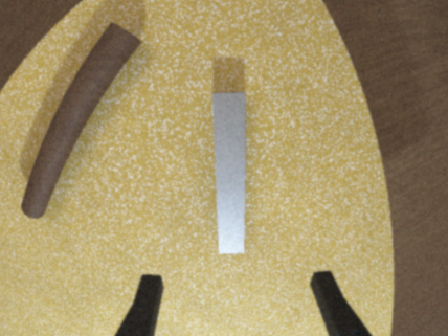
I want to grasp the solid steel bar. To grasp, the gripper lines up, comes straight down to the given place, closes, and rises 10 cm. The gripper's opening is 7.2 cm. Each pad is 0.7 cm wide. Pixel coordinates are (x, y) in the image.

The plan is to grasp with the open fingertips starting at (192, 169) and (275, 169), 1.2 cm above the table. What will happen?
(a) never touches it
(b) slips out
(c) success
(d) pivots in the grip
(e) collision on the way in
c
